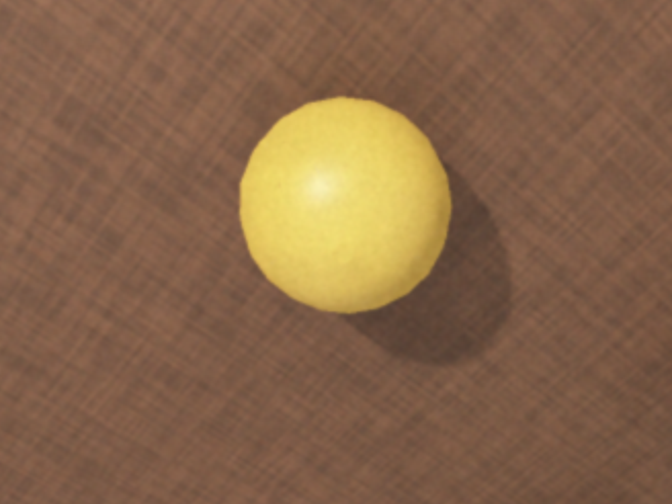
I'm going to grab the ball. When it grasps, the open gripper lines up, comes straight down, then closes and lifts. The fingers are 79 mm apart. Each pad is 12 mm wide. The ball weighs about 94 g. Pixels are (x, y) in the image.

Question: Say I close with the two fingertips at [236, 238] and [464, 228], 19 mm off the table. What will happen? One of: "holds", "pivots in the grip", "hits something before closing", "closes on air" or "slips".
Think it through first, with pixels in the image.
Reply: Way in: clear.
The fingers overlap it by 47 mm from their tips.
Width at the pads: 65 mm
Once gripped, the pads press on it about 10° from head-on.
Weight: about 94 g
Center of mass: [345, 208], 15 mm horizontally from the middle of where it's gripped
The pads can hold that.
Answer: holds
